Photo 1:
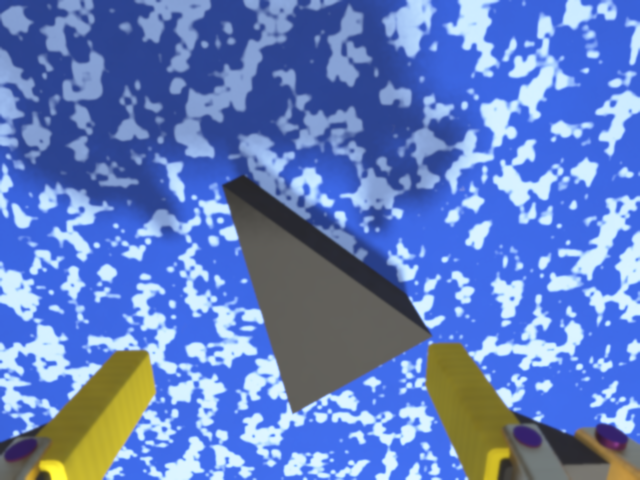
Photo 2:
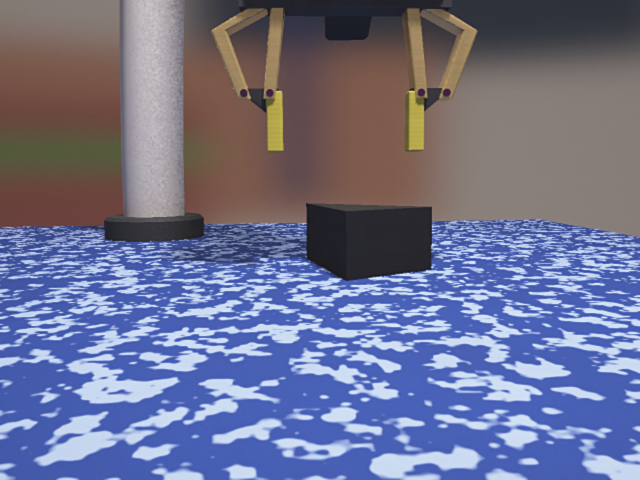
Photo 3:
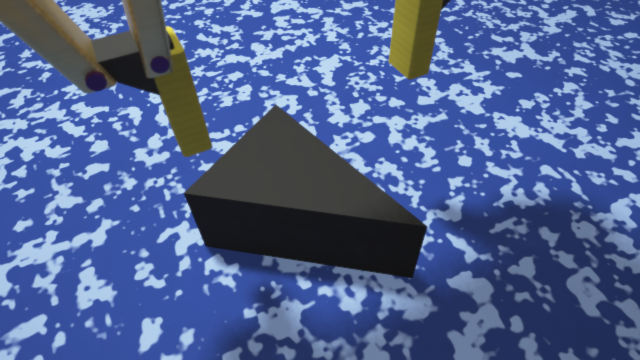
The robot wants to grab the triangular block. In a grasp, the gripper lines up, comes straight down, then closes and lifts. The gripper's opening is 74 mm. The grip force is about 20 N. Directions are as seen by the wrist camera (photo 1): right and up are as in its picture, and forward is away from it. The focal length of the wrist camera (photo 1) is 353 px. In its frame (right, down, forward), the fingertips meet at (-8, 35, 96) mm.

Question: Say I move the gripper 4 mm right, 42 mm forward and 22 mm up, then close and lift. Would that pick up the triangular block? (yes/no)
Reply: yes
